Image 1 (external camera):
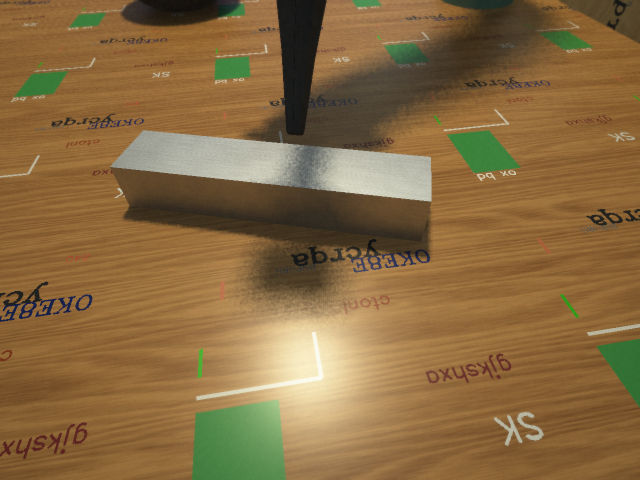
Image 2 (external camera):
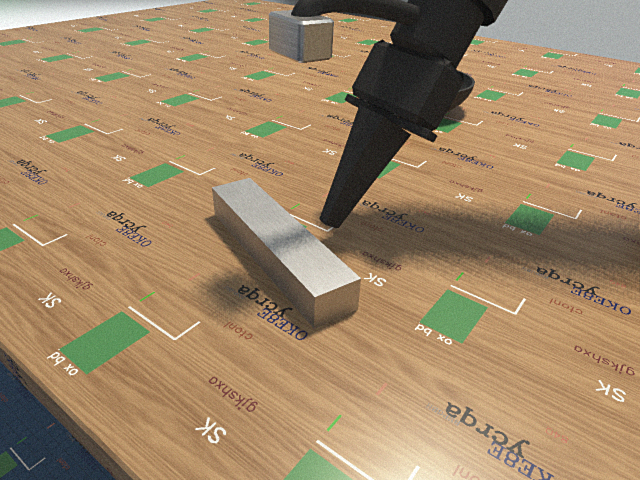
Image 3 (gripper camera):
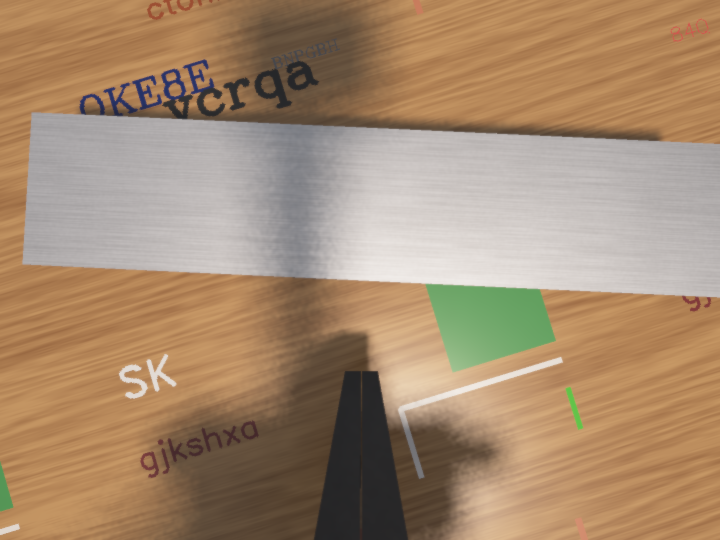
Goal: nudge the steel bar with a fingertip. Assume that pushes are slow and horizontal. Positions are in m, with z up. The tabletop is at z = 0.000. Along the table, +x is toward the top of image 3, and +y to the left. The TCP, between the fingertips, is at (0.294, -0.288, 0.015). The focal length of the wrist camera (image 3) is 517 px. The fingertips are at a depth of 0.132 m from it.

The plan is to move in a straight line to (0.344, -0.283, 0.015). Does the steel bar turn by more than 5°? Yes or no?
Yes

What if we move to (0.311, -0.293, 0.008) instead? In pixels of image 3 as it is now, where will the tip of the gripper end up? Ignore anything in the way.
(378, 323)

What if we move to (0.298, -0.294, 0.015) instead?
(385, 377)
